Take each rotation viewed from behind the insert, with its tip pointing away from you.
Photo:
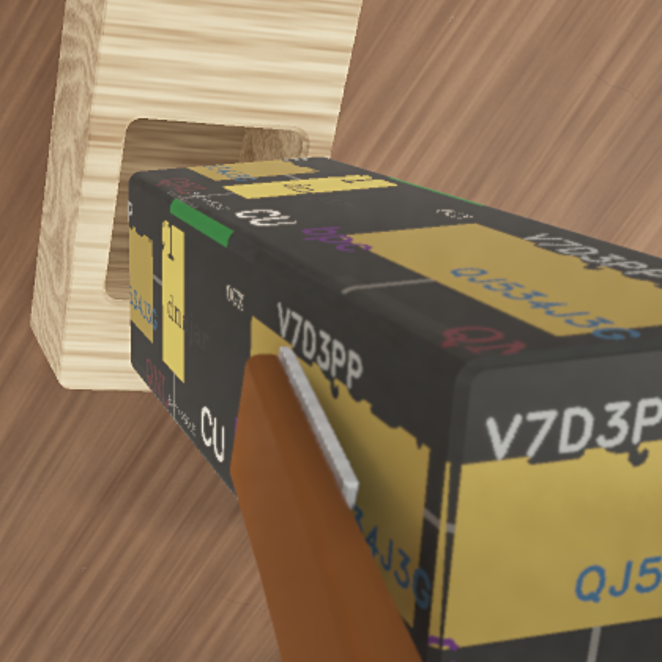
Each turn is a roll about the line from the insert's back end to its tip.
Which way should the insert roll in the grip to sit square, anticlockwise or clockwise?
clockwise
